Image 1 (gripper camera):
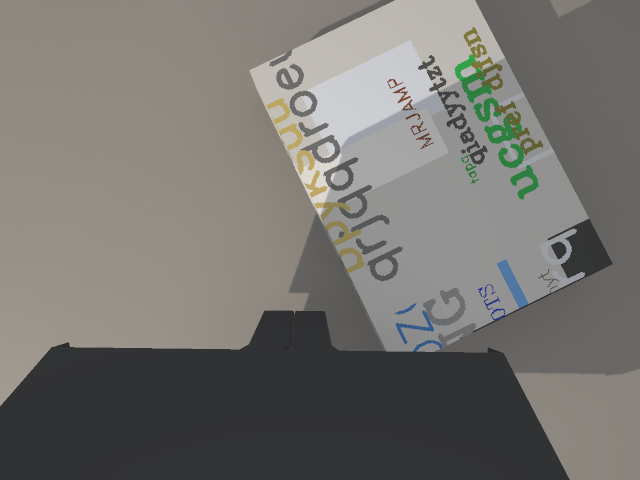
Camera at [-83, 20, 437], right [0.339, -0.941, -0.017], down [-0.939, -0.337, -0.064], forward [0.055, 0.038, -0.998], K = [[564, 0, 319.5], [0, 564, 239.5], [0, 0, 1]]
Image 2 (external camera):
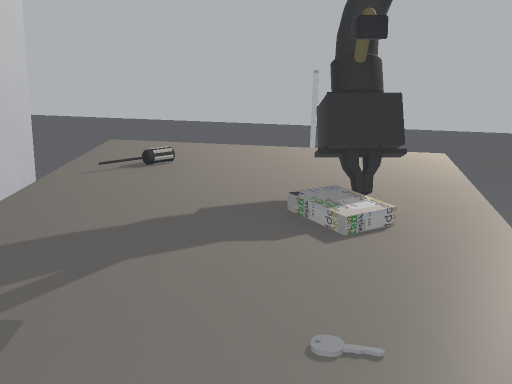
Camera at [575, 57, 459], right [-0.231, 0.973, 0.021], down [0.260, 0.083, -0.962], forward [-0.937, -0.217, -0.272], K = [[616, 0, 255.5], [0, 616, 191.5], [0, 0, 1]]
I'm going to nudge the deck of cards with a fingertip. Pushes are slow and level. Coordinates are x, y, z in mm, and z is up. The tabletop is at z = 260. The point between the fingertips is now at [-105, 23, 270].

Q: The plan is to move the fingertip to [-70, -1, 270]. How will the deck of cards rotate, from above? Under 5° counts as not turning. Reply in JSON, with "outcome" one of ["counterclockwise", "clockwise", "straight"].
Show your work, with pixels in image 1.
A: The push goes from [295, 341] to [410, 256].
In image 1, it goes mostly right.
The center of mass is at [422, 171].
The push's line passes below the center of mass.
Pushing right, below the center of mass, turns it counterclockwise.
Answer: {"outcome": "counterclockwise"}
